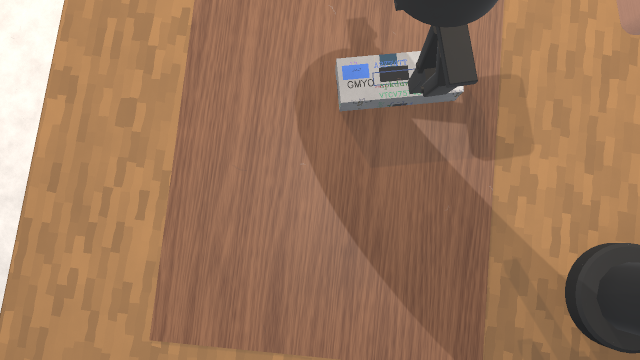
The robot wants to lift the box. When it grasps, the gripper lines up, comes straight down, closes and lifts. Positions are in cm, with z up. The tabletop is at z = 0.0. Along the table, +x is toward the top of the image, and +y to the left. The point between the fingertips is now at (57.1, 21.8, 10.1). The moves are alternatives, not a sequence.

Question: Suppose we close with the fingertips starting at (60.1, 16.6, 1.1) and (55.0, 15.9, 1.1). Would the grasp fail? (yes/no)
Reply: no

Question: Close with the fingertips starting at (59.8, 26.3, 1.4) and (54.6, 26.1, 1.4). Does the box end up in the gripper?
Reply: Yes.

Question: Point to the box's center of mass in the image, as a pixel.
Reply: (397, 80)

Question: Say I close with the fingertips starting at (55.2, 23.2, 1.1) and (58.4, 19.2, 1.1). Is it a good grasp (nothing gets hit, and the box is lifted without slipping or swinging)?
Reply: No.

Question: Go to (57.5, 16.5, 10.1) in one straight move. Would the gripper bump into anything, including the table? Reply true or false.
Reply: false

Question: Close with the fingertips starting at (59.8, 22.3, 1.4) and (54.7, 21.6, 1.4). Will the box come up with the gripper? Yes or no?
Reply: Yes

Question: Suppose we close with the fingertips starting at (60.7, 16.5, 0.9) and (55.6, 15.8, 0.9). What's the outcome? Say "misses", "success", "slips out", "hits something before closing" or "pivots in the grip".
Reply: success

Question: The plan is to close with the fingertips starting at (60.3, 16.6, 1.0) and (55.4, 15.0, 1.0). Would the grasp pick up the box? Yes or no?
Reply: No

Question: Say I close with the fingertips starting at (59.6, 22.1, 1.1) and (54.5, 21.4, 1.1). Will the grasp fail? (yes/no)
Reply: no

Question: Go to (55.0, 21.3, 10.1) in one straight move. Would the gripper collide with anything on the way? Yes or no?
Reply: No

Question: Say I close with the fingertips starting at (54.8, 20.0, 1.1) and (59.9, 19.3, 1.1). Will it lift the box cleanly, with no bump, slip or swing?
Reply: Yes.
